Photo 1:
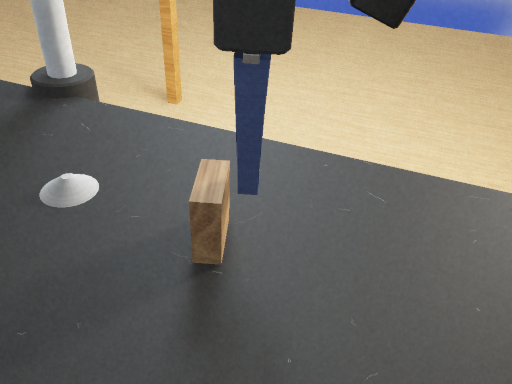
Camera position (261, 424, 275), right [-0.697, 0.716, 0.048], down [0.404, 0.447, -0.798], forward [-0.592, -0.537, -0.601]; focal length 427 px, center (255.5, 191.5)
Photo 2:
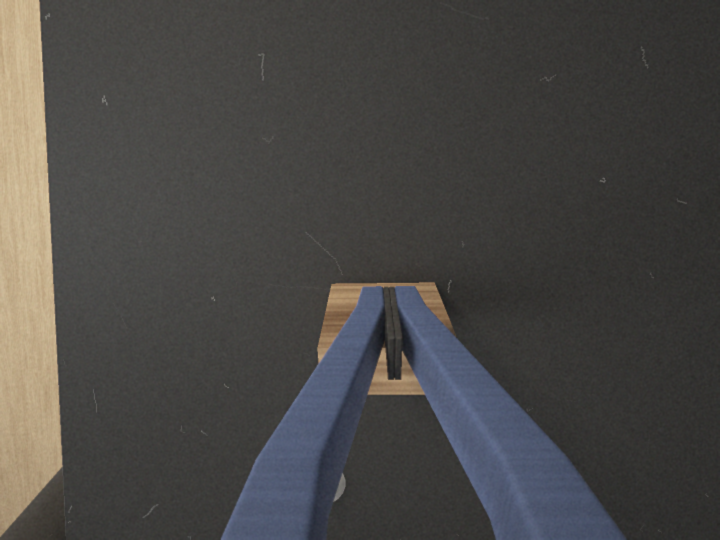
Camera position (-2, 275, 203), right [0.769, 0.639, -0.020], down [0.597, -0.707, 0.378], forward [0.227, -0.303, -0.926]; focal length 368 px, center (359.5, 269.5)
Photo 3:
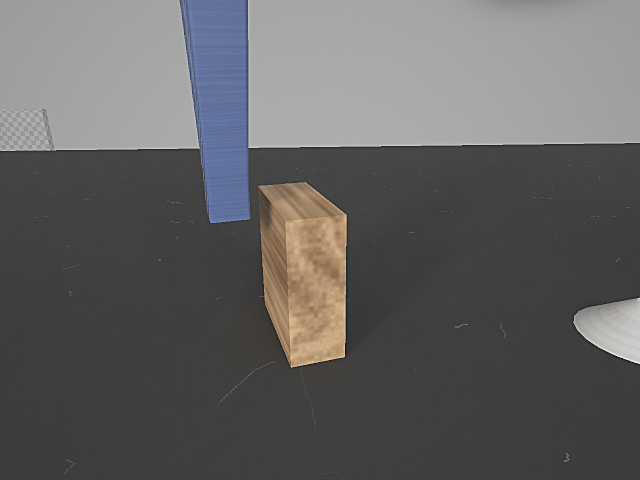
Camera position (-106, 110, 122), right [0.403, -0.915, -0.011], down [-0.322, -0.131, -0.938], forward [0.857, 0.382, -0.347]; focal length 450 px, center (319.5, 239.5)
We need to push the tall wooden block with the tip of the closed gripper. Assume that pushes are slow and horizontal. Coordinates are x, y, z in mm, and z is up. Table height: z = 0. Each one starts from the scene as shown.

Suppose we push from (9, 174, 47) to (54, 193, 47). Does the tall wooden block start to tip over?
No

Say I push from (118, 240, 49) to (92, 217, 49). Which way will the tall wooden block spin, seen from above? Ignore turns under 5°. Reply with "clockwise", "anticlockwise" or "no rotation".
no rotation

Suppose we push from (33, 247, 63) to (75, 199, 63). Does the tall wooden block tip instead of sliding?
Yes
